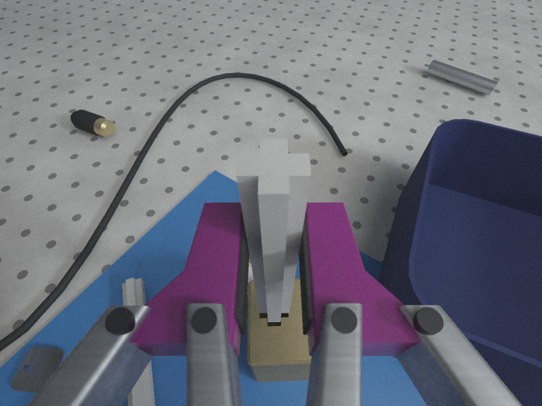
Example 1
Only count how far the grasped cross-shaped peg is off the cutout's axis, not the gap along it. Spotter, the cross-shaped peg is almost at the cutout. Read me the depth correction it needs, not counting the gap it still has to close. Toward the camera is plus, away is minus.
-3.4 mm
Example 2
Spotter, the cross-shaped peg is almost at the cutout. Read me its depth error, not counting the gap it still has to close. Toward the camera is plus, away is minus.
+3.4 mm
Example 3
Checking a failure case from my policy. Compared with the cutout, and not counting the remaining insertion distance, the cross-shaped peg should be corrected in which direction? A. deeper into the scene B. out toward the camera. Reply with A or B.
A
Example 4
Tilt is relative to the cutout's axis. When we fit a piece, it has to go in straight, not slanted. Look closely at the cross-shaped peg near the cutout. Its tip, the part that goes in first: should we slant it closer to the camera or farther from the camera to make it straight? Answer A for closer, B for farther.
A
